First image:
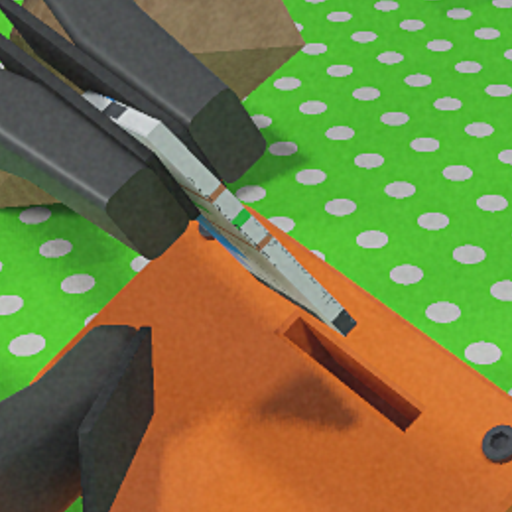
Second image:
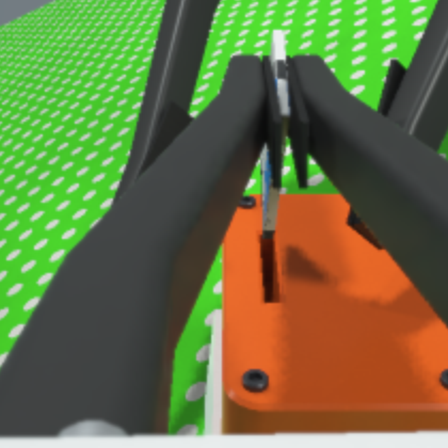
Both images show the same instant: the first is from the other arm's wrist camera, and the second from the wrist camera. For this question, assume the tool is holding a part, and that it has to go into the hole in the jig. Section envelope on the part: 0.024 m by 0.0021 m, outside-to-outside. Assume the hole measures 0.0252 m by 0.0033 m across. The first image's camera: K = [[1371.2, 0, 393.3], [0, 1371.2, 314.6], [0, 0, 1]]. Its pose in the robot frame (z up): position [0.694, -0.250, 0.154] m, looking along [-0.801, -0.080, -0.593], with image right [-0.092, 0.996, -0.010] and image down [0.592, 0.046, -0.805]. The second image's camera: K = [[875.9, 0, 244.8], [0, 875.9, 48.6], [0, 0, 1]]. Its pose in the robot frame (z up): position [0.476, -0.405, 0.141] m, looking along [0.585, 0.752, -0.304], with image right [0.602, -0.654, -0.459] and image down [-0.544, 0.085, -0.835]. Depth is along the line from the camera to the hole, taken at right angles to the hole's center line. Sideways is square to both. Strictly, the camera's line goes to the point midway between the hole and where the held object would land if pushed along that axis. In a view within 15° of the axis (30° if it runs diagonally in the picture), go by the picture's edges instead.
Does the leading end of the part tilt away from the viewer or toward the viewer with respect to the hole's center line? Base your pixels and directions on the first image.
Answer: toward
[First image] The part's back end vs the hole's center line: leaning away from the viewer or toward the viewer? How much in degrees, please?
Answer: away, 18°
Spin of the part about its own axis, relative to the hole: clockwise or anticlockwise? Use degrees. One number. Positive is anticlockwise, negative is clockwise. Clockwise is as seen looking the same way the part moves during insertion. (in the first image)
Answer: 0
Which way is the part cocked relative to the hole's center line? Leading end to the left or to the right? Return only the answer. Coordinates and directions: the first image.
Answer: right
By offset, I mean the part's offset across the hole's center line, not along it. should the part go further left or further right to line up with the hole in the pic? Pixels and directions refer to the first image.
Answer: further left
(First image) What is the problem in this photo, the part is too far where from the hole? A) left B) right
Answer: B
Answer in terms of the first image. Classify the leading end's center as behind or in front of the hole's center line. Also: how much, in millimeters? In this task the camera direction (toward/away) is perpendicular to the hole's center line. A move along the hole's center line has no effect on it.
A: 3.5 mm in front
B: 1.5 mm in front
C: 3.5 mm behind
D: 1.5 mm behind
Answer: B
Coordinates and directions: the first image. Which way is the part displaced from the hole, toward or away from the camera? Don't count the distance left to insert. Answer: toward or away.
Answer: toward
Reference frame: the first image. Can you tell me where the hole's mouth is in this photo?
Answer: (347, 368)
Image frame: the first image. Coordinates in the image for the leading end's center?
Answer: (306, 302)
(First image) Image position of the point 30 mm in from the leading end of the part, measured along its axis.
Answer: (127, 123)
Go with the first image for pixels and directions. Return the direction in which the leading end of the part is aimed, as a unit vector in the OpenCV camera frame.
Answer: [0.59, 0.62, 0.52]
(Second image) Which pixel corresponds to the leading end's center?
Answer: (266, 192)
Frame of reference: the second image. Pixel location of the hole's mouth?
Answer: (269, 264)
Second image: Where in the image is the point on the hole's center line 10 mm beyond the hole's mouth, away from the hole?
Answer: (270, 221)
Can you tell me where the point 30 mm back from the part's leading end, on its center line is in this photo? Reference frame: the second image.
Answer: (280, 78)
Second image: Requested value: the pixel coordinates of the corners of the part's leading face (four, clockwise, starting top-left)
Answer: (259, 150), (269, 150), (273, 239), (262, 239)
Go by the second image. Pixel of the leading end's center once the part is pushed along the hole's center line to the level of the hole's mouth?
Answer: (264, 259)
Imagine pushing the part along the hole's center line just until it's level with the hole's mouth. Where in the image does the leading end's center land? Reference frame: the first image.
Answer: (360, 369)
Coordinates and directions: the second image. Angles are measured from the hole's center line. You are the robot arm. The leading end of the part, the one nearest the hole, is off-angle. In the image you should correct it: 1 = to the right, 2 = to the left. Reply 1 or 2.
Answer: 1
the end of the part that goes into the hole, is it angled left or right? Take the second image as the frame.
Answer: left
